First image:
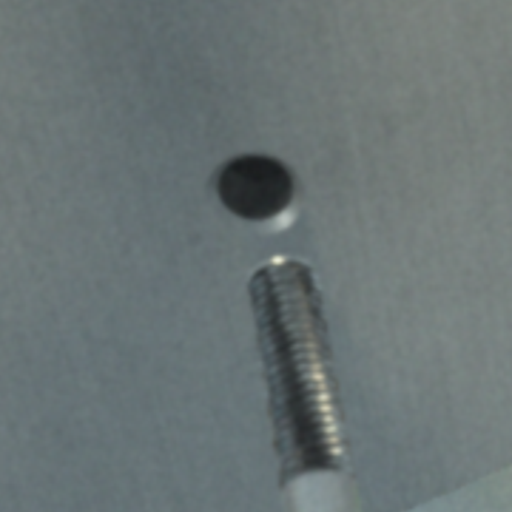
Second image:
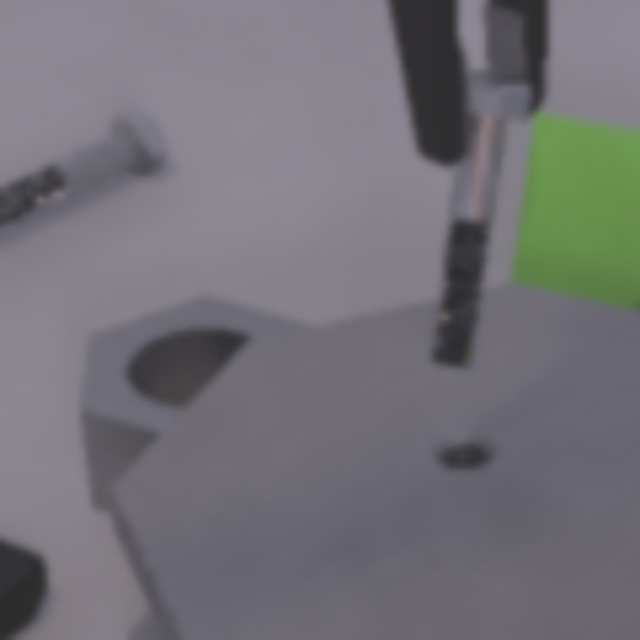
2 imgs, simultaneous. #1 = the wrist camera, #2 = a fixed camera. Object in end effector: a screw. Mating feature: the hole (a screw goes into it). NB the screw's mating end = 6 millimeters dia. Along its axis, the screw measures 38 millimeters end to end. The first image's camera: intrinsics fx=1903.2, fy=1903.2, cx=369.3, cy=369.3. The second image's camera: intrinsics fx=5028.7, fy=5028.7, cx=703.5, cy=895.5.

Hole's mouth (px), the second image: [465, 451]
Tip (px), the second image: [449, 365]
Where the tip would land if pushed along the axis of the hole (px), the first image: [286, 195]
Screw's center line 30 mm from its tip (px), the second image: [482, 139]
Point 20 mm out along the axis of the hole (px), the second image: [456, 322]
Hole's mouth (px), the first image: [255, 194]
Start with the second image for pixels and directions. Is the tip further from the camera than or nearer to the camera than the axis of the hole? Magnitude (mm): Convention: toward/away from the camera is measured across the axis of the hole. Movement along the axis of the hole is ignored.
Further, 2.4 mm
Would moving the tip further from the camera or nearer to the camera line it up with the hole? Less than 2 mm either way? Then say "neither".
Nearer
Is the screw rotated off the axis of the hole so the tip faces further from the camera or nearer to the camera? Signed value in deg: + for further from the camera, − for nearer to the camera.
-19
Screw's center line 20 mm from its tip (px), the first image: [318, 487]
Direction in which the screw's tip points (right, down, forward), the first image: [-0.17, -0.84, 0.51]
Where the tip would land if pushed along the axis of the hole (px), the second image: [454, 441]
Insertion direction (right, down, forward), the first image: [0.00, -0.62, 0.78]
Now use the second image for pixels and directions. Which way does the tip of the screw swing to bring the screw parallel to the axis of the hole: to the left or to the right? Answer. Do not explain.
Right
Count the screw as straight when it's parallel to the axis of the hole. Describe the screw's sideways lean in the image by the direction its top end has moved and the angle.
Right, 12°
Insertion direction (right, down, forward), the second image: [0.03, 0.77, 0.64]
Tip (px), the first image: [281, 275]
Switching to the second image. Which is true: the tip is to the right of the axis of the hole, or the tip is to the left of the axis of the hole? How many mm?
Left, 1.3 mm
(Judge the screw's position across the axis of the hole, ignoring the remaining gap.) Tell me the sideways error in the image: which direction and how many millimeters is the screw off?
Left, 1.3 mm
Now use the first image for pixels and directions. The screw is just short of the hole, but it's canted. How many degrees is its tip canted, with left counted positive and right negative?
+12°
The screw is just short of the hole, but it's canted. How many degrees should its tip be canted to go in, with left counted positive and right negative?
-12°
